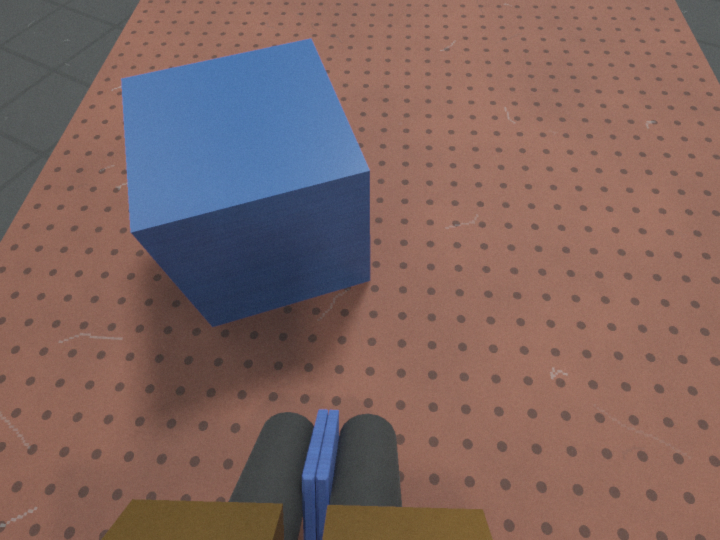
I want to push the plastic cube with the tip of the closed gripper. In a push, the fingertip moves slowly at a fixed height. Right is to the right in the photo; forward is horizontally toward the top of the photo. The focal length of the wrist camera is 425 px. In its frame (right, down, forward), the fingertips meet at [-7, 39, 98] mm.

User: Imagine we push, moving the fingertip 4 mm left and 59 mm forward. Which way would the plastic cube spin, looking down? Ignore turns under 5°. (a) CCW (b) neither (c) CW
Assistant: a
